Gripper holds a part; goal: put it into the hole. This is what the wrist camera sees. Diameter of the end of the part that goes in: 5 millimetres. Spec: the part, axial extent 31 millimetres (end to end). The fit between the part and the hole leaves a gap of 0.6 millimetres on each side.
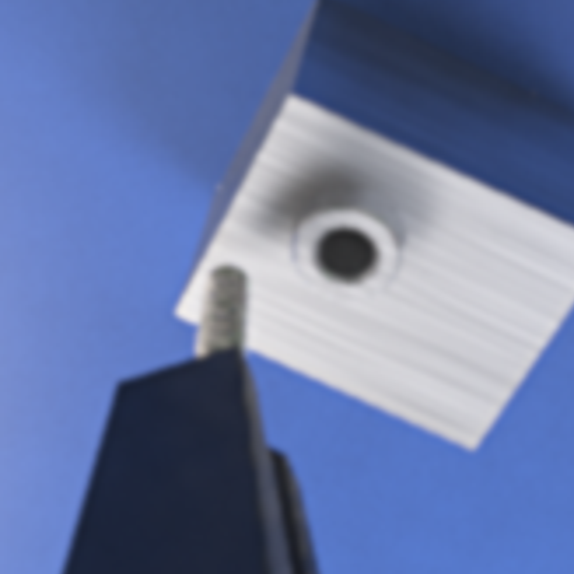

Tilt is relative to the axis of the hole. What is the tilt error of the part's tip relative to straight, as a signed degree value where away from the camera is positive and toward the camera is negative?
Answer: +4.4°
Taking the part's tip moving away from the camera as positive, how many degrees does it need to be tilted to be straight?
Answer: -4.4°
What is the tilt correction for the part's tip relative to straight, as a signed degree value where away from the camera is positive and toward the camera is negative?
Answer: -4.4°
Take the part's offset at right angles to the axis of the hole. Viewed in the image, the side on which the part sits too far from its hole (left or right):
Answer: Left
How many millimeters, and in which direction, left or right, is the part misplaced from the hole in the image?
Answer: 10.9 mm, left
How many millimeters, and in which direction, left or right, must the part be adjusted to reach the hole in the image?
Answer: 10.9 mm, right
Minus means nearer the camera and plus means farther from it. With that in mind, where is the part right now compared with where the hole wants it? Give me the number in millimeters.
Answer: +6.4 mm
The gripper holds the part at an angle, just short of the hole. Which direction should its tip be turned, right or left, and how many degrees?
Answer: Right, 5.6 degrees
